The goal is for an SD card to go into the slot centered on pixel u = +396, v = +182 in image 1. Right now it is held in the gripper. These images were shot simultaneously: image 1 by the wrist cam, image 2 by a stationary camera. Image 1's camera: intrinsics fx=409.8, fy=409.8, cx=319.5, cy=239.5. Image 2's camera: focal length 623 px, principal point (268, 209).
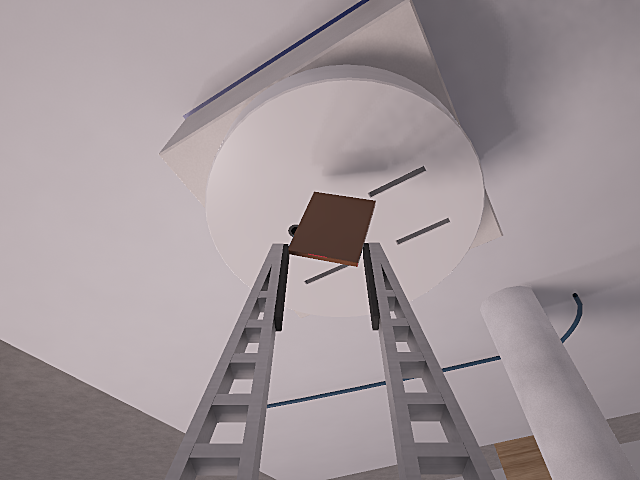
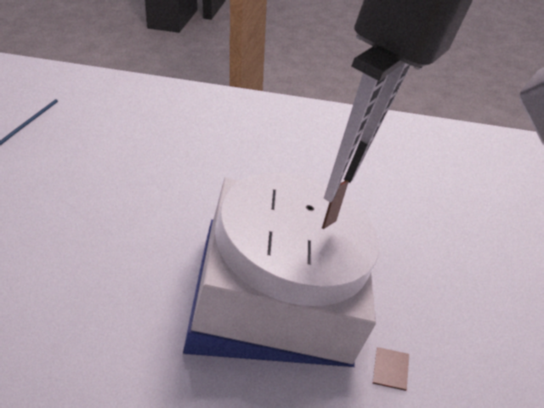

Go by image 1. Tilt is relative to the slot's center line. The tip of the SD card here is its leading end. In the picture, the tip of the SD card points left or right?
right
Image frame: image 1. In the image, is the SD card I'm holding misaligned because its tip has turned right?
Yes
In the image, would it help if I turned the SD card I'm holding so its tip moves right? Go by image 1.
No
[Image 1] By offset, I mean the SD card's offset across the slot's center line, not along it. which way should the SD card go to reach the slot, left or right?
right
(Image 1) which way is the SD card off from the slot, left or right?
left
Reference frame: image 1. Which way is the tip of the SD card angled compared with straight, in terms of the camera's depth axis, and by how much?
Toward the camera, 6.0°
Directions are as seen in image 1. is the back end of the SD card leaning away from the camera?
yes
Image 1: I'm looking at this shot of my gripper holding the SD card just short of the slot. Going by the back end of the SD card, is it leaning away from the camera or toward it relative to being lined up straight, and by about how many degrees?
Away from the camera, 6.0°
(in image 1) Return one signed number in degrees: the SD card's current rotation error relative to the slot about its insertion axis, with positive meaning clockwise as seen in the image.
29.1
